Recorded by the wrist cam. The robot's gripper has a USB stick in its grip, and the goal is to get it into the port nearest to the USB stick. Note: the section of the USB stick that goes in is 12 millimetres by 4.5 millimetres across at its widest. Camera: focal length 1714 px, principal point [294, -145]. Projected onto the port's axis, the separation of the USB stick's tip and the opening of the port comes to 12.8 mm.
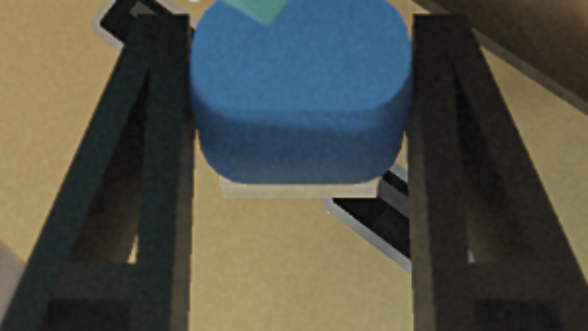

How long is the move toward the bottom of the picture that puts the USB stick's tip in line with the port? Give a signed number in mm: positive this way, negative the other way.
0.9

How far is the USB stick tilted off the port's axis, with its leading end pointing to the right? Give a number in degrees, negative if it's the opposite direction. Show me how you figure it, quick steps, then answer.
Leading end at [300, 170]
30 mm back along its center line: [301, 49]
If it were straight, that would be at [154, 41]
The difference has a component of 140.2 px to the right
At about 15.18 px/mm, that's 140.2 / 15.18 = 9.2 mm
Its tail end leans asin(9.2 / 30) = 18° that way, so its leading end points to the left
=> -18

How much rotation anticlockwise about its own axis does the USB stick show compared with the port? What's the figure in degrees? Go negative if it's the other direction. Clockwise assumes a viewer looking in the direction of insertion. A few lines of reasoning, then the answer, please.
Across its leading end, its midline runs from [222, 170] to [377, 170]
Matched to the port, that would run from [240, 122] to [360, 218]
So it's rolled about 39° anticlockwise
=> 39

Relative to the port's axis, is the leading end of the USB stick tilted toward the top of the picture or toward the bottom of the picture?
Up

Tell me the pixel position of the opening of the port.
[403, 217]

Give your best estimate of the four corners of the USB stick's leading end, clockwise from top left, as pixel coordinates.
[223, 142], [376, 142], [377, 199], [222, 199]

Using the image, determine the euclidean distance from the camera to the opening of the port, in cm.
14.6 cm

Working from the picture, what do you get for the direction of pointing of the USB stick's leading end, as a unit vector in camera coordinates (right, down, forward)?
[0.00, 0.42, 0.91]

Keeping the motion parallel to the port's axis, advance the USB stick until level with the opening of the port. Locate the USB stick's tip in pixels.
[346, 211]
